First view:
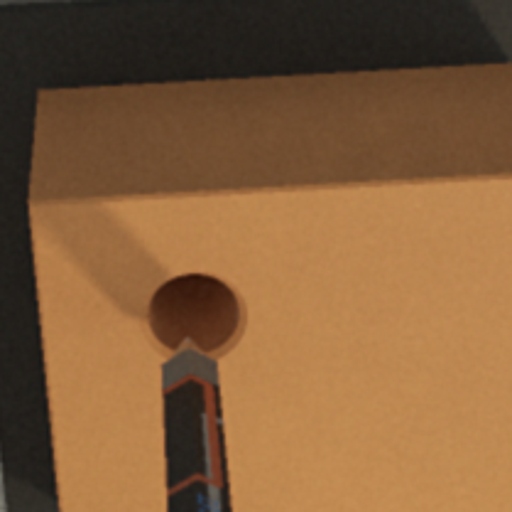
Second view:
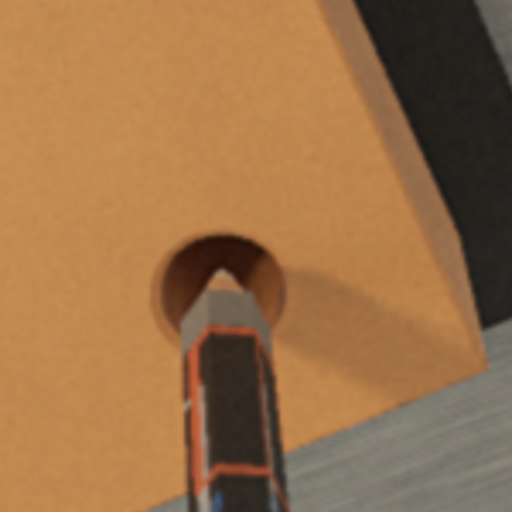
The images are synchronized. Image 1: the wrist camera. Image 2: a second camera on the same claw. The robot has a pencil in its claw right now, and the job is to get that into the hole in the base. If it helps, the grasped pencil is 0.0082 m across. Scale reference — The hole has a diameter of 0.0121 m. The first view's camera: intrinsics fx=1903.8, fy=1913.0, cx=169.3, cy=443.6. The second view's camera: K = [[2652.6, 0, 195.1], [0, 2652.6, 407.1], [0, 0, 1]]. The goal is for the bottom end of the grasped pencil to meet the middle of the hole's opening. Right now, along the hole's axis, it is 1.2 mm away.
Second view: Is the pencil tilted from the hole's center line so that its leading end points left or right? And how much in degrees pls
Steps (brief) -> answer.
Leading end at (221, 274)
30 mm back along its center line: (233, 430)
If it were straight, that would be at (223, 409)
The difference has a component of 9.5 px right
At about 11.97 px/mm, that's 9.5 / 11.97 = 0.8 mm
Its tail end leans asin(0.8 / 30) = 2° that way, so its leading end points left
So: 2 deg left

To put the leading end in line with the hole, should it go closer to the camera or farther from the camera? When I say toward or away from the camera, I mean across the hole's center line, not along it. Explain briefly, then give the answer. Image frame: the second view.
The second view: leading end at (221, 274), hole at (223, 297)
The first view: leading end at (187, 340), hole at (194, 318)
Let g be the gap along the axis, d the offset away from the second view's camera, and s the offset to the right in the second view
s ≈ -0.1 mm
In the second view it looks -2.1 mm out along the axis: 0.38 g + 0.92 d = -2.1
In the first view it looks 2.8 mm out along the axis: 0.49 g - 0.79 d - 0.37 s = 2.8
Solving: g = 1.2 mm, d = -2.8 mm
So: Farther

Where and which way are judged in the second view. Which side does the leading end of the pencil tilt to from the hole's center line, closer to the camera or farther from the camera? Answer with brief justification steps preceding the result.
Leading end at (221, 274)
30 mm back along its center line: (233, 430)
If it were straight, that would be at (223, 409)
The difference has a component of 22.1 px farther from the camera
At about 10.84 px/mm, that's 22.1 / 10.84 = 2.0 mm
Its tail end leans asin(2.0 / 30) = 4° that way, so its leading end points closer to the camera
So: Closer

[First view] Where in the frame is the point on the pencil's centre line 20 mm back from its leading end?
(192, 412)

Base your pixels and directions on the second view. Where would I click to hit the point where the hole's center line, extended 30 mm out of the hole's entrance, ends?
(225, 433)

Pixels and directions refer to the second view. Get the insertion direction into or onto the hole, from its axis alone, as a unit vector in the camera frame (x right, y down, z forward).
[0.00, -0.42, 0.91]

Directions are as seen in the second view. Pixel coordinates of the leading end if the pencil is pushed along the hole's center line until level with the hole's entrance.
(221, 269)

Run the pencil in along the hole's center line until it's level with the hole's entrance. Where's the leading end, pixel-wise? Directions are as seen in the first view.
(187, 336)

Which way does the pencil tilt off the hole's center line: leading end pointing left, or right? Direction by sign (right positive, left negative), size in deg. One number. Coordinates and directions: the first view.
0

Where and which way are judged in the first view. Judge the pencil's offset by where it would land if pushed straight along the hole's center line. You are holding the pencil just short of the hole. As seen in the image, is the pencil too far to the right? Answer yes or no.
No

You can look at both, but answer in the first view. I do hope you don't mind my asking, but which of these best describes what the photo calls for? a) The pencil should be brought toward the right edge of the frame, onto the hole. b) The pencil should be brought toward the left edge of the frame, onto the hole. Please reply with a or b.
a
